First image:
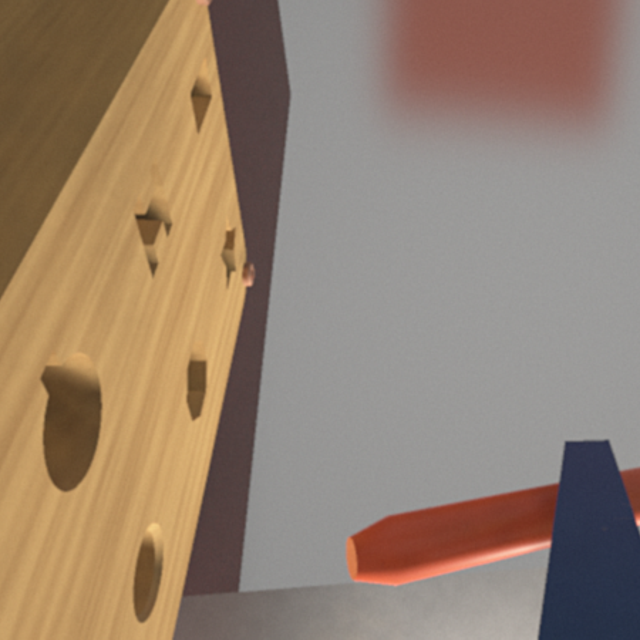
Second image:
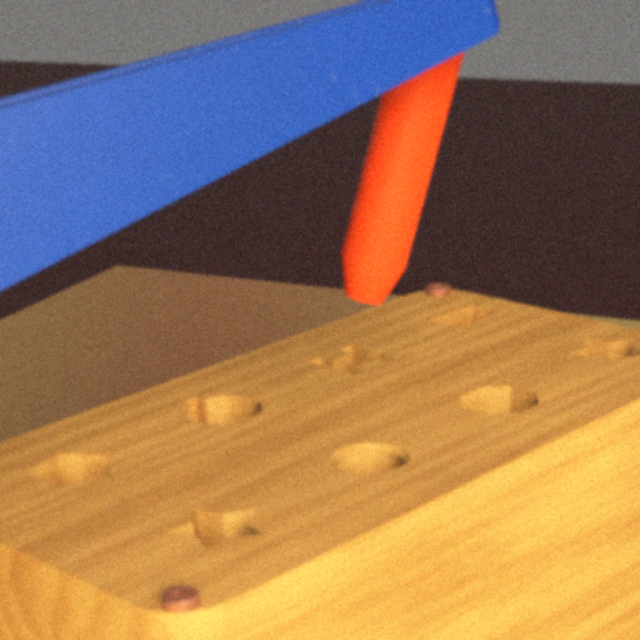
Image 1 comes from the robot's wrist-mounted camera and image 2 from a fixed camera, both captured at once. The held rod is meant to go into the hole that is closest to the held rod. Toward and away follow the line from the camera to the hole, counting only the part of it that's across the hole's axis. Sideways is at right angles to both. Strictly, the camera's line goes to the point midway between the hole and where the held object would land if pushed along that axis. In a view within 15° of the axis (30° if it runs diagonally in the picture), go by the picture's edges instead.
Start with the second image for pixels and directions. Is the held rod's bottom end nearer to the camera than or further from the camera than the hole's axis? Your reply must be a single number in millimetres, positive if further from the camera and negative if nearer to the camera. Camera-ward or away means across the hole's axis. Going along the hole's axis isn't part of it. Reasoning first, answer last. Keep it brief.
The second image: tip at (363, 297), hole at (370, 457)
The first image: tip at (351, 558), hole at (149, 571)
Let g be the gap along the axis, d the offset away from the second image's camera, and s the offset to the right in the second image
s ≈ -0.3 mm
In the second image it looks 30.6 mm out along the axis: 0.92 g + 0.39 d = 30.6
In the first image it looks 0.2 mm across the axis (down is positive): -0.95 d - 0.31 s = 0.2
Solving: g = 33.3 mm, d = -0.1 mm
Answer: -0.1

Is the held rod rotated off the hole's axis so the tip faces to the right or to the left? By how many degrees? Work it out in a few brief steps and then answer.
Tip at (363, 297)
30 mm back along its center line: (404, 140)
If it were straight, that would be at (358, 137)
The difference has a component of 46.3 px to the right
At about 5.48 px/mm, that's 46.3 / 5.48 = 8.4 mm
Its back end leans asin(8.4 / 30) = 16° that way, so its tip points to the left
Answer: 16 degrees left

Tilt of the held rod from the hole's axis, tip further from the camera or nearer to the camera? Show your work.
If it were straight, the held rod would be seen about 73° from end-on
It's seen about 77° from end-on
Its back end leans 77 - 73 = 4° further from the camera, so its tip points nearer to the camera
Answer: Nearer
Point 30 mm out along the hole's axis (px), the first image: (333, 558)
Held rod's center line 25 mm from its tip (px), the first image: (476, 531)
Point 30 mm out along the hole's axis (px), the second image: (365, 313)
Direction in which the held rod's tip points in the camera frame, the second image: [-0.24, 0.88, 0.41]
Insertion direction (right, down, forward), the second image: [0.05, 0.89, 0.46]
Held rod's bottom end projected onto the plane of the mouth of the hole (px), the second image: (368, 458)
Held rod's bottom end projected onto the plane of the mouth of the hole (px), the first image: (148, 573)

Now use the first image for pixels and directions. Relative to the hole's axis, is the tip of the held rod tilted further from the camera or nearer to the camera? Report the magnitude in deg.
15 degrees nearer

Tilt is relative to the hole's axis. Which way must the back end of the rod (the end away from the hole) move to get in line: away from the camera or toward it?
Toward it
